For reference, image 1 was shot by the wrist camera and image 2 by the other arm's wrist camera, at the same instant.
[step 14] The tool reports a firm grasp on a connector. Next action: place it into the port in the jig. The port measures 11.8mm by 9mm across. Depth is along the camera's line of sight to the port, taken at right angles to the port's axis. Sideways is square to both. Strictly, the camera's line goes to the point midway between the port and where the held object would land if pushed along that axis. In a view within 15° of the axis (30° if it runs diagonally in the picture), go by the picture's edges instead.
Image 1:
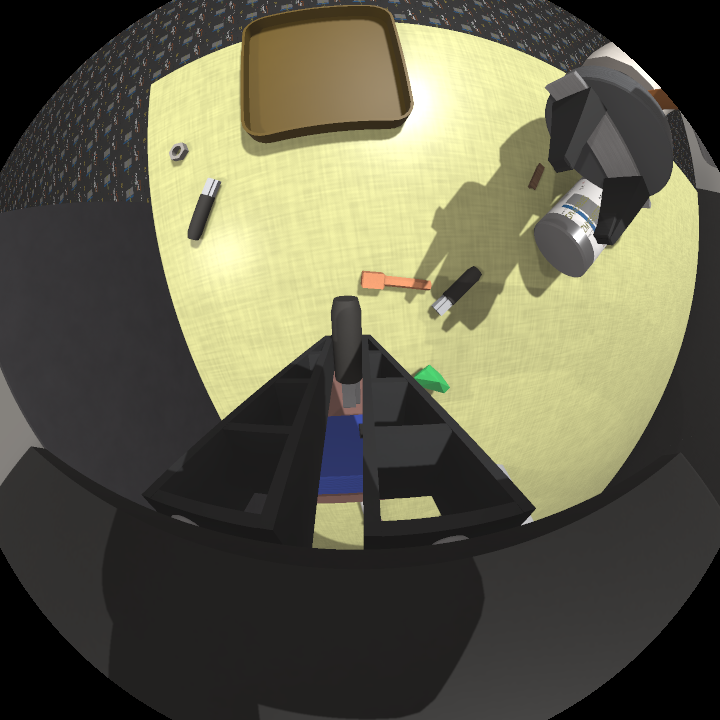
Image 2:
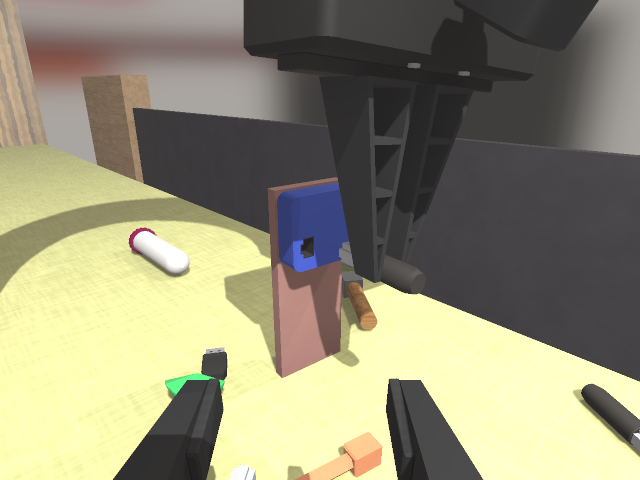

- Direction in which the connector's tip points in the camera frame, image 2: [-0.60, -0.28, 0.75]
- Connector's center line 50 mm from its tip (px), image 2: [410, 280]
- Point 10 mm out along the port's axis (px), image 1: [366, 417]
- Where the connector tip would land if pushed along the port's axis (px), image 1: [351, 435]
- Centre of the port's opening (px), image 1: [366, 430]
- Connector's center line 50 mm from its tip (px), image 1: [346, 309]
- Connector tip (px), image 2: [345, 250]
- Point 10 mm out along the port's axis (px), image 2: [318, 252]
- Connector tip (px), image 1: [350, 401]
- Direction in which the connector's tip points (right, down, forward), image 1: [0.02, 0.89, 0.46]
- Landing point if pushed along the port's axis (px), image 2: [319, 239]
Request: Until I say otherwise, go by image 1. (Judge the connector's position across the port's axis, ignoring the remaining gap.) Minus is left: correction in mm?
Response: 8.6 mm
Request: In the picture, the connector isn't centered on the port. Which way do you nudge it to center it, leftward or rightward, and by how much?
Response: Rightward, 8.6 mm
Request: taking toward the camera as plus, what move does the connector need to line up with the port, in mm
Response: -4.1 mm
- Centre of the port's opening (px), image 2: [308, 247]
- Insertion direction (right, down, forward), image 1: [0.02, 0.89, 0.46]
